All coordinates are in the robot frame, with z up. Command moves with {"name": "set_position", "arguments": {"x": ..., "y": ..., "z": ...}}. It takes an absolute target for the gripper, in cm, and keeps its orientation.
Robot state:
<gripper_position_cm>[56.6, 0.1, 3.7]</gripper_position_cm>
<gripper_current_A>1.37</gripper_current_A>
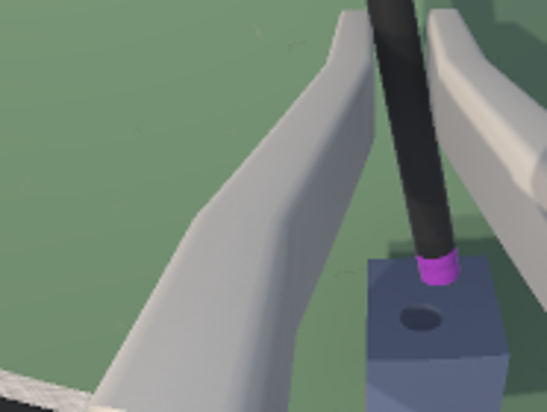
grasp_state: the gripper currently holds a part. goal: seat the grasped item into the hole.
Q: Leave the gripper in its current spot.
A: {"name": "set_position", "arguments": {"x": 56.6, "y": 0.1, "z": 3.7}}

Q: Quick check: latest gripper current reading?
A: 1.37 A
